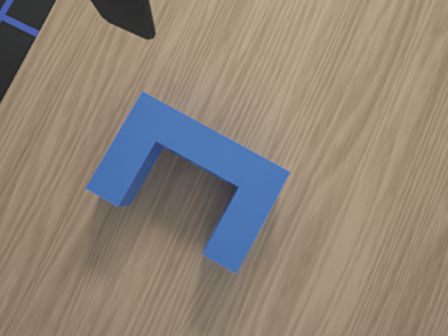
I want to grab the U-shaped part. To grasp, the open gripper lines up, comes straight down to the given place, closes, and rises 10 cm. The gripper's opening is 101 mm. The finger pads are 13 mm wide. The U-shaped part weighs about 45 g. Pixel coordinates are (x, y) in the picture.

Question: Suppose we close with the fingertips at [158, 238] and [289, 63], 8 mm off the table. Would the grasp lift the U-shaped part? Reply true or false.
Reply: true
